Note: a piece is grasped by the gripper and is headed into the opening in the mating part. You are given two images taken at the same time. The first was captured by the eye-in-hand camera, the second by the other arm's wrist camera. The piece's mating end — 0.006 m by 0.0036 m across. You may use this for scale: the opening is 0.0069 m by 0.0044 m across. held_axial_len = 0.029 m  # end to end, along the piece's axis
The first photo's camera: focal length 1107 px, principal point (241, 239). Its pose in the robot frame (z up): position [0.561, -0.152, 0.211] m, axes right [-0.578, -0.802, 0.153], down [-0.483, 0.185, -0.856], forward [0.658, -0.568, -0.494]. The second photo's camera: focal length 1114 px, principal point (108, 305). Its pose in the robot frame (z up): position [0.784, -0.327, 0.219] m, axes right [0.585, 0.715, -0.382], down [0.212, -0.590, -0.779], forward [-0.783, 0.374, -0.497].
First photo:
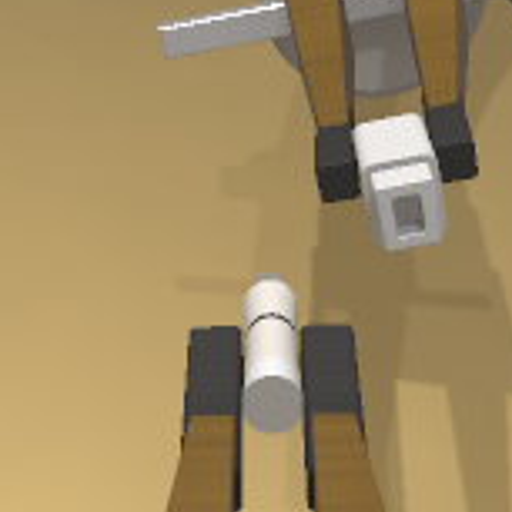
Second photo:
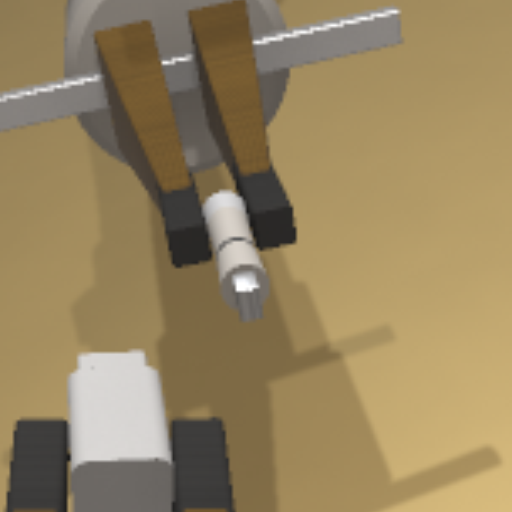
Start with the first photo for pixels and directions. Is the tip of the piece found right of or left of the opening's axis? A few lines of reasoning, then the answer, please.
Leading end at (270, 290), opening at (409, 216)
Gap along the axis ≈ 17.1 mm
Pushed straight in, it lands at (269, 237)
Its miss has a component of 141.3 px left
Scale that way ≈ 6.3 px/mm
Offset = 141.3 / 6.3 = 22.4 mm
So: Left

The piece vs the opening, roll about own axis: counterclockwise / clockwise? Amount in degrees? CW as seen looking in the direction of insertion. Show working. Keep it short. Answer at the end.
Across its leading end, its midline runs from (258, 290) to (282, 290)
Matched to the opening, that would run from (258, 292) to (282, 288)
So it's rolled about 11° clockwise
So: Clockwise, 11°
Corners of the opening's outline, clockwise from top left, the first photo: (391, 199), (419, 194), (426, 232), (398, 237)
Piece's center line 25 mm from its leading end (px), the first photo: (272, 388)
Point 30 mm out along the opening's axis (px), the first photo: (436, 313)
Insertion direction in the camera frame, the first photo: [0.01, -0.46, 0.89]
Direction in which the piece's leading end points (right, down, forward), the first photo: [0.01, -0.46, 0.89]
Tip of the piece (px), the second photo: (250, 305)
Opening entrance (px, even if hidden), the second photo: (111, 385)
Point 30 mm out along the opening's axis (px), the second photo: (101, 271)
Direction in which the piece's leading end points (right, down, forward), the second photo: [0.05, 0.56, -0.83]
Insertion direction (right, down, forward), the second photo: [0.05, 0.56, -0.83]
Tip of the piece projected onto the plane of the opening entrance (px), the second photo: (269, 372)

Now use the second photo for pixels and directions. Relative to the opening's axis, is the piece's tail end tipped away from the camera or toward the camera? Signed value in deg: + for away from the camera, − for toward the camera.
0
